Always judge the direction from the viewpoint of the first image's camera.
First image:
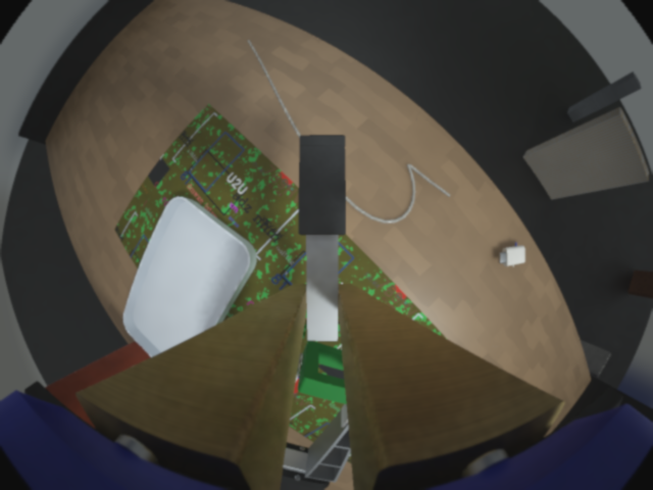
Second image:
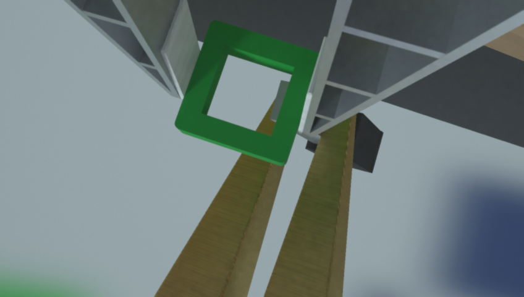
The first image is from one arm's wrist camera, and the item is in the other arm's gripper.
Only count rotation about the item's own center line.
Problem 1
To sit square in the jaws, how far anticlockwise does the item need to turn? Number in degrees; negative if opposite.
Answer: -2

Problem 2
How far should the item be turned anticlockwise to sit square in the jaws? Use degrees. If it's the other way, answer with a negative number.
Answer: -2
